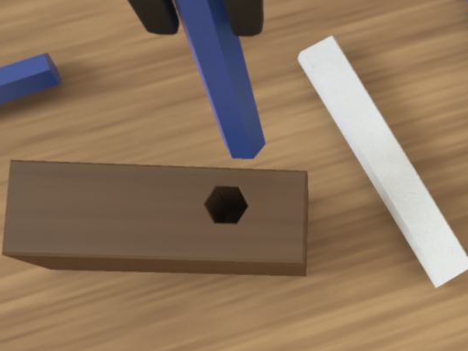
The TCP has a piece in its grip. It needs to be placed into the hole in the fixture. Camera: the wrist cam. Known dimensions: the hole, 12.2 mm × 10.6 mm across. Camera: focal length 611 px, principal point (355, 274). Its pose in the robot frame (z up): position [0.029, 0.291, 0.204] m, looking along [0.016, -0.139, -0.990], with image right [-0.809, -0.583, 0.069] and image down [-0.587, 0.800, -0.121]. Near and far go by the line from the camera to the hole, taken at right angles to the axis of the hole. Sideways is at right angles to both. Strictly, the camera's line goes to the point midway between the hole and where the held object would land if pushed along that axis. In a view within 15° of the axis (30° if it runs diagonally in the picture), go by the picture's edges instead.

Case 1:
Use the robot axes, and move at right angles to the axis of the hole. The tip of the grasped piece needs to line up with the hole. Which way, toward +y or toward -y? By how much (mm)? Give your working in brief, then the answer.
Move to the right ≈ -11.4 mm, along [-0.50, -0.87, 0.00]
Move away from the viewer ≈ -12.5 mm, along [0.87, -0.50, 0.00]
y: -11.4 × -0.87 + -12.5 × -0.5 = 16.2 mm
=> +y, 16.2 mm

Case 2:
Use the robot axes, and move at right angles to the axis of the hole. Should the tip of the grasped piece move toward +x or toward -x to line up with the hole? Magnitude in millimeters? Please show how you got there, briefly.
Move to the right ≈ -11.4 mm, along [-0.50, -0.87, 0.00]
Move away from the viewer ≈ -12.5 mm, along [0.87, -0.50, 0.00]
x: -11.4 × -0.5 + -12.5 × 0.87 = -5.2 mm
=> -x, 5.2 mm

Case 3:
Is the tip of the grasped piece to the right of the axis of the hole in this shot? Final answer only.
yes

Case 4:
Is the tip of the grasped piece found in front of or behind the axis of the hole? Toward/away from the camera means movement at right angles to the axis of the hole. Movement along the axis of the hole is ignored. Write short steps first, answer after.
Bottom at (244, 143), hole at (226, 204)
Gap along the axis ≈ 4.9 mm
Pushed straight in, it lands at (246, 149)
Its miss has a component of 43.5 px away from the viewer
Scale that way ≈ 3.48 px/mm
Offset = 43.5 / 3.48 = 12.5 mm
=> behind

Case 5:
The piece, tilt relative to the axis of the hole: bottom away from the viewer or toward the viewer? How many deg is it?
toward, 17 deg

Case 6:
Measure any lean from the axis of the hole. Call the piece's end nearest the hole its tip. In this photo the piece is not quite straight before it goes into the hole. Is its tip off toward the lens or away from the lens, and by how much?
Toward the lens, 17°

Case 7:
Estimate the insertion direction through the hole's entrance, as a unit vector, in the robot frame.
[0.00, 0.00, -1.00]

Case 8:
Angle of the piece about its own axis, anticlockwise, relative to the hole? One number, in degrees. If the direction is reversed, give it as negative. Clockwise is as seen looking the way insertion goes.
-2

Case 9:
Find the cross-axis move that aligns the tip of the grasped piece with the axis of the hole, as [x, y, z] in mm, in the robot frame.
[-5.2, 16.1, 0.0]
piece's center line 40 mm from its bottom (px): (211, 33)
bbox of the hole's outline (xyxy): [205, 185, 247, 223]
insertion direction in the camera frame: [-0.07, 0.12, 0.99]
